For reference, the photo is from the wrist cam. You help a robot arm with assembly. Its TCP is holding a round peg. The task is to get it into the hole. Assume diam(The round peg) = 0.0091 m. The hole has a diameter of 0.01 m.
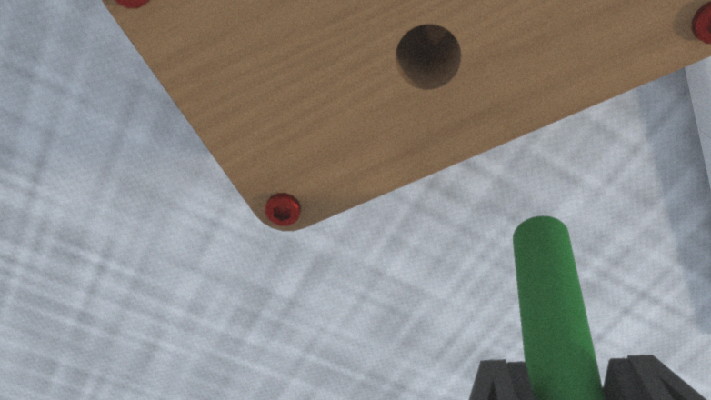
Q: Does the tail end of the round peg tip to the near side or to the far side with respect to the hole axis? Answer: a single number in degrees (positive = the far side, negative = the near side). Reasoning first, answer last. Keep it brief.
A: If it were straight, the round peg would be seen about 36° from end-on
It's seen about 39° from end-on
Its tail end leans 39 - 36 = 3° to the far side, so its leading end points to the near side
=> 3

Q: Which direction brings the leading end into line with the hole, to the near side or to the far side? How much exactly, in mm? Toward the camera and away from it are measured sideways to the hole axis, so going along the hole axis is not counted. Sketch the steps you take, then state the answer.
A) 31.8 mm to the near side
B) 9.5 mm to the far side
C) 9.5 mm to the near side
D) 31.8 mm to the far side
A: Leading end at (540, 236), hole at (428, 57)
Gap along the axis ≈ 7.9 mm
Pushed straight in, it lands at (531, 211)
Its miss has a component of 176.2 px to the far side
Scale that way ≈ 5.54 px/mm
Offset = 176.2 / 5.54 = 31.8 mm
=> A

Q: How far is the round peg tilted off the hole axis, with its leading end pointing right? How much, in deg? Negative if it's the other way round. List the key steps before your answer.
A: Leading end at (540, 236)
30 mm back along its center line: (563, 383)
If it were straight, that would be at (589, 370)
The difference has a component of 28.7 px left
At about 8.18 px/mm, that's 28.7 / 8.18 = 3.5 mm
Its tail end leans asin(3.5 / 30) = 7° that way, so its leading end points right
=> 7
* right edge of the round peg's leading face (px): (565, 230)
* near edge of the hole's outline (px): (417, 25)
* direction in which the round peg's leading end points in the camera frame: [0.08, -0.61, 0.79]
